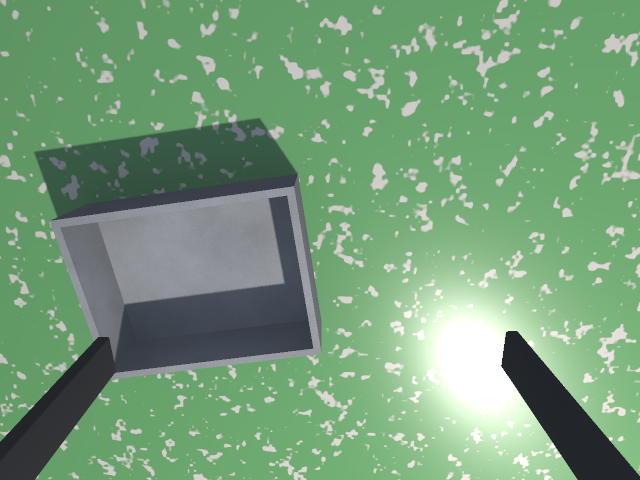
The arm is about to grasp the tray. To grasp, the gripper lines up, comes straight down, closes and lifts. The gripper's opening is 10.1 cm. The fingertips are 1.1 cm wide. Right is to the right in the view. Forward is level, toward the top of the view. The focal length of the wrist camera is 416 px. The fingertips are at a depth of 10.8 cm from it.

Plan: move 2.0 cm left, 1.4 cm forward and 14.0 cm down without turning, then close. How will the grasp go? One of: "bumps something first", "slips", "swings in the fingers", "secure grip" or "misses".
bumps something first
